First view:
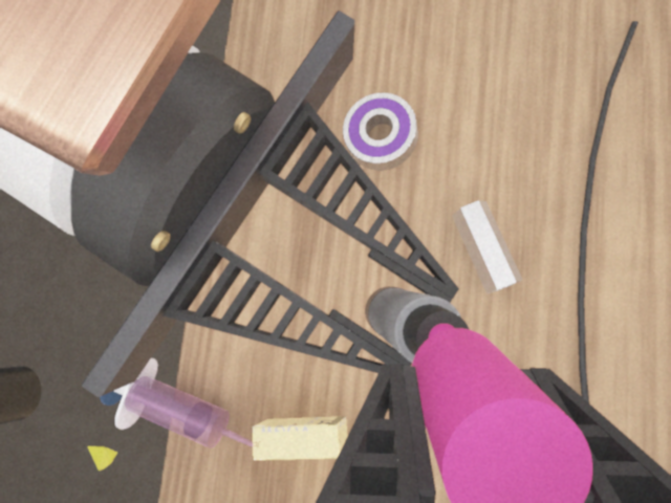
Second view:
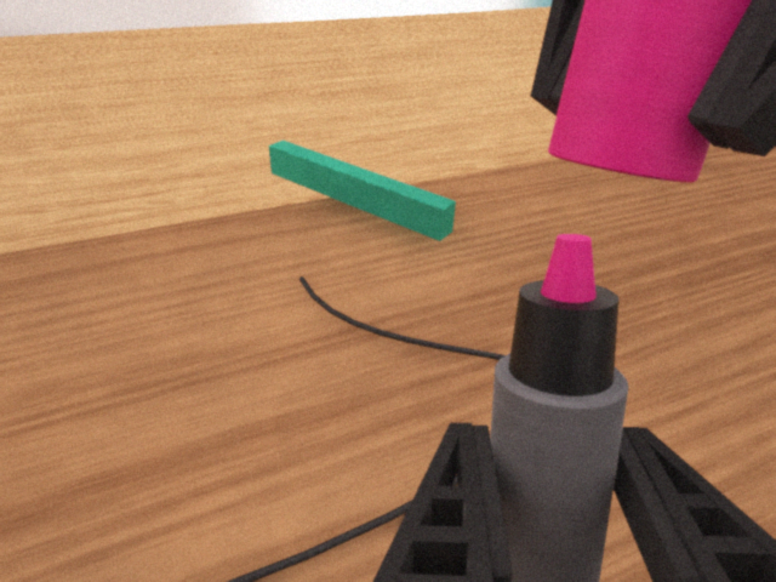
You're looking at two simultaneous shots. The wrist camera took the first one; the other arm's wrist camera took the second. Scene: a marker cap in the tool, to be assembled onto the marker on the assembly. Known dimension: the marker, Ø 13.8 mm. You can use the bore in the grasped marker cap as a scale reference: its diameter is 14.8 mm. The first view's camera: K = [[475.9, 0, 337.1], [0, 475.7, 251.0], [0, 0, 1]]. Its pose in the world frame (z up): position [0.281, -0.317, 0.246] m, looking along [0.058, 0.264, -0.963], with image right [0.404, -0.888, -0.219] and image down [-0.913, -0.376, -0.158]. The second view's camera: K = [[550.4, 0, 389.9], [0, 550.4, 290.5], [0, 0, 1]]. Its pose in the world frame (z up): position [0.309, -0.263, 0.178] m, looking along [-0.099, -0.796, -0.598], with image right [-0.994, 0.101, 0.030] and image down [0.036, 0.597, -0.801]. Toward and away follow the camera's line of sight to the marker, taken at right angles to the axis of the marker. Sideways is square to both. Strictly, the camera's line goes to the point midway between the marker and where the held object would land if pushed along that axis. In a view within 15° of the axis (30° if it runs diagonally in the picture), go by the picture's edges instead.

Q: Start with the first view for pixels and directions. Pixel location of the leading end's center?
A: (457, 373)

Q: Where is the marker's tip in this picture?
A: (454, 344)

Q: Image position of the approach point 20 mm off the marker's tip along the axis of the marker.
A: (492, 364)

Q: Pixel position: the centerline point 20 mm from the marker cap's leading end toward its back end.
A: (485, 419)

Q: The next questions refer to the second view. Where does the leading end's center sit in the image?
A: (619, 166)

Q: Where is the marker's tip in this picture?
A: (573, 237)

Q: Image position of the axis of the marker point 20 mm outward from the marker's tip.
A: (591, 67)

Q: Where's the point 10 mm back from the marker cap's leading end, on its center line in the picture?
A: (645, 79)

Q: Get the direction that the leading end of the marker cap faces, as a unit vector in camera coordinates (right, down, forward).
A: [-0.15, 0.92, 0.35]

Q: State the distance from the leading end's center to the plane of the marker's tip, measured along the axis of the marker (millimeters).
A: 8.8 mm

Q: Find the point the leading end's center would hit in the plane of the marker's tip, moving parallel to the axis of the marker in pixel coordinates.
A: (610, 237)

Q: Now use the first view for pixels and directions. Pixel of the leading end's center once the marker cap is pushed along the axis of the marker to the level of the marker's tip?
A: (443, 363)

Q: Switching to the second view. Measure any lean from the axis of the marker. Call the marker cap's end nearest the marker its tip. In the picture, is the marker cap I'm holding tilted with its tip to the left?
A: Yes

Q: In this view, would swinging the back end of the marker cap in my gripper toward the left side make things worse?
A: No

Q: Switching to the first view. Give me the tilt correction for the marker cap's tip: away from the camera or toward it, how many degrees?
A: Toward the camera, 2.3°

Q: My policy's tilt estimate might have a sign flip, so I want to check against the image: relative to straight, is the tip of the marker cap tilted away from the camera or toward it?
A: The tip is tilted away from the camera.
